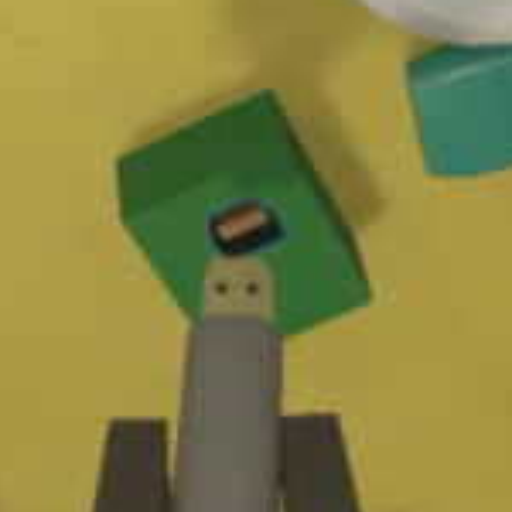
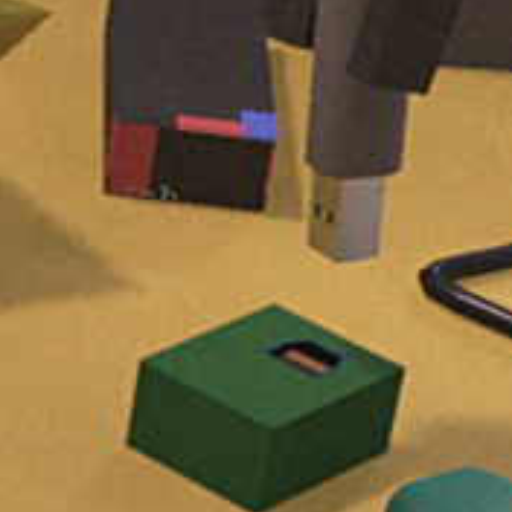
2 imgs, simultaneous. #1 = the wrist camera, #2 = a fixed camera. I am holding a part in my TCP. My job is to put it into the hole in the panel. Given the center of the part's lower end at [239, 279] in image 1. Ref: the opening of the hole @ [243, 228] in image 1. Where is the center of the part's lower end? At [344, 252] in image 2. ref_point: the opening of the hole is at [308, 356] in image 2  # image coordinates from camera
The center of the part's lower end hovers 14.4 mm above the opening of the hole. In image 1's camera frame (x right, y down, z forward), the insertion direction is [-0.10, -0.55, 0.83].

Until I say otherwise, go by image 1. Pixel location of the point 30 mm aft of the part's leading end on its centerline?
[228, 476]
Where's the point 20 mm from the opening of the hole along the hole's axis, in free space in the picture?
[265, 334]
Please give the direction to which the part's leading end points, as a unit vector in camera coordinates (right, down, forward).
[0.06, -0.57, 0.82]
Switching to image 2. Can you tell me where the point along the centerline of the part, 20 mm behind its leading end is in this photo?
[358, 109]
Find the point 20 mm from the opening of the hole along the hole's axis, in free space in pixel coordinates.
[334, 225]
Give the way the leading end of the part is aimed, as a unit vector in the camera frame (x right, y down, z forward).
[-0.03, 0.92, 0.40]
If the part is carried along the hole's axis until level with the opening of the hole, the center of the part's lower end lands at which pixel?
[325, 346]
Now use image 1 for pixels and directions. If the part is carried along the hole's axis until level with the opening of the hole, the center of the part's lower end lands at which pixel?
[225, 205]
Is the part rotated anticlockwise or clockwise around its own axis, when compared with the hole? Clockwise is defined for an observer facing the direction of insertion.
clockwise
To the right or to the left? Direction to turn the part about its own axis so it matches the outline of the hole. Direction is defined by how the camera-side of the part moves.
left
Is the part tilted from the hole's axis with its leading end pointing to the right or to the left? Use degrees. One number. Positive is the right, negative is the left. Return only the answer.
9
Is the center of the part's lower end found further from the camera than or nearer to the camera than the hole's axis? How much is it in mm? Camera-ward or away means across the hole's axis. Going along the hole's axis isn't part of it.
nearer, 4.2 mm
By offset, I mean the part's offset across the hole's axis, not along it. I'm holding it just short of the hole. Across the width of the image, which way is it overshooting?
To the left.
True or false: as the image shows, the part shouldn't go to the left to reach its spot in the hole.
True
